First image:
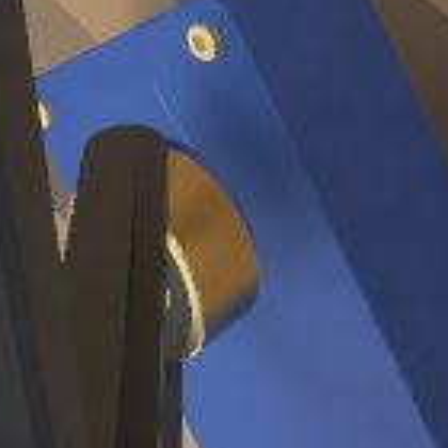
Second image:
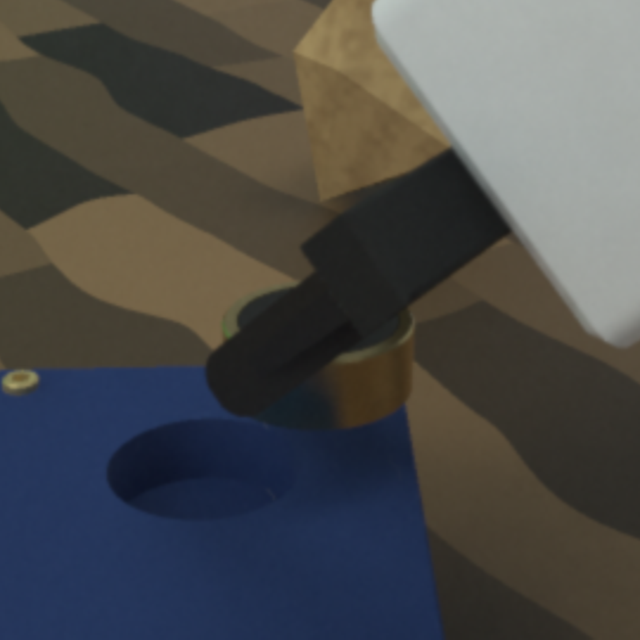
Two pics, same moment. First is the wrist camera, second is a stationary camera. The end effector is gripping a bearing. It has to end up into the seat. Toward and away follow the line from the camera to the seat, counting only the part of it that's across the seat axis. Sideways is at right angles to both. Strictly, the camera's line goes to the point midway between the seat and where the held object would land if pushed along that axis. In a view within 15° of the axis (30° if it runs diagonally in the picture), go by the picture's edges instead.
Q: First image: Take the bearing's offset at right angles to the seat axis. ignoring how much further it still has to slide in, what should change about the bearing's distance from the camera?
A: make it farther
